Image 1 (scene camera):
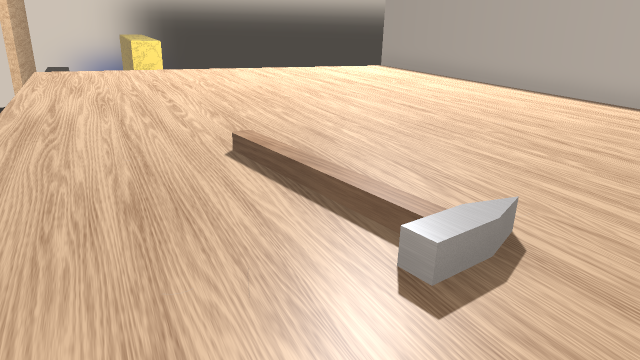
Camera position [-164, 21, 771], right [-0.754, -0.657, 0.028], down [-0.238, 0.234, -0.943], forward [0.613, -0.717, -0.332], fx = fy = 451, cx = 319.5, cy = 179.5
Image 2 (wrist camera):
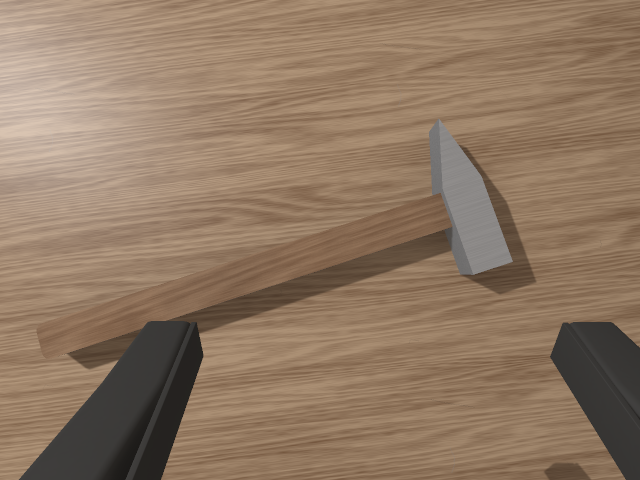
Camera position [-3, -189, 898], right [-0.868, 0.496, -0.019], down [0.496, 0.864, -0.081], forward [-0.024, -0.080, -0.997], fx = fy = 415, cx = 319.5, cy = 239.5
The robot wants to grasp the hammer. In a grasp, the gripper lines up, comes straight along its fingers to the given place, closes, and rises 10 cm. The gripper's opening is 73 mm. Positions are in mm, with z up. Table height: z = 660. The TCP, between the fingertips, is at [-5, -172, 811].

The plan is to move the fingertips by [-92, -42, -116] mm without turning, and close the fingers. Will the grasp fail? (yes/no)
yes
